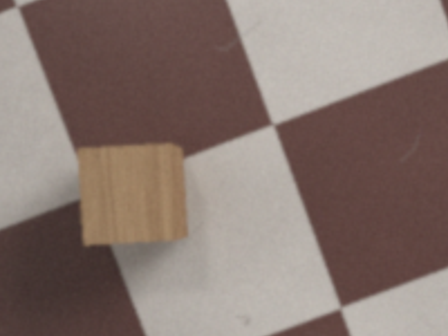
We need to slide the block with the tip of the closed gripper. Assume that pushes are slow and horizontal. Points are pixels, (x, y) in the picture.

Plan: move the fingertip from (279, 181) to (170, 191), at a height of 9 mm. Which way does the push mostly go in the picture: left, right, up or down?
left

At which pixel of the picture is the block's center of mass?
(135, 195)

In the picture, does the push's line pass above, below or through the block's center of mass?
Through it

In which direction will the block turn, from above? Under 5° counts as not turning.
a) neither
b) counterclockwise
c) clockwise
a
